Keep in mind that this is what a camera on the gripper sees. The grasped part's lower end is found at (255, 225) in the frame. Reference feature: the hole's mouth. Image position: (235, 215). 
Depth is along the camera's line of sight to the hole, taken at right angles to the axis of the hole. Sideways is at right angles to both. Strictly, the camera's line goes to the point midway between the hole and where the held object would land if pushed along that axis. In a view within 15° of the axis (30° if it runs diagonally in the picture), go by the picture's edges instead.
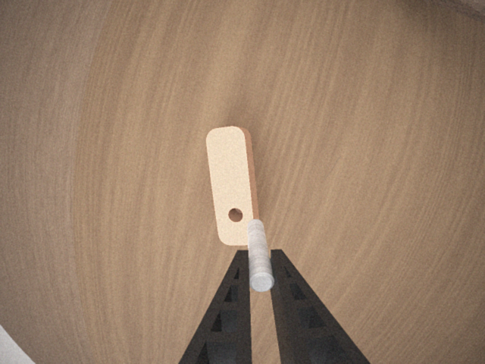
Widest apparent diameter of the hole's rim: 15 px
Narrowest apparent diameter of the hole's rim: 14 px
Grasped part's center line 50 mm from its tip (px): (261, 282)
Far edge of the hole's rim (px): (232, 221)
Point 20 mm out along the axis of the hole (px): (226, 227)
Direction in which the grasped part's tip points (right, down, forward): [0.01, -0.20, 0.98]
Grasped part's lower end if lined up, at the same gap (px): (230, 222)
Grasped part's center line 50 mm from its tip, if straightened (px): (232, 279)
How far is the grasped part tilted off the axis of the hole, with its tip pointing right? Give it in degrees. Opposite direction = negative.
-10
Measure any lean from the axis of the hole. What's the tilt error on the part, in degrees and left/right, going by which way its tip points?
10° left
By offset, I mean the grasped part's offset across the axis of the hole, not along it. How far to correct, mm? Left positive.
12.3 mm
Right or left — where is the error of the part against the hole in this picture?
Right
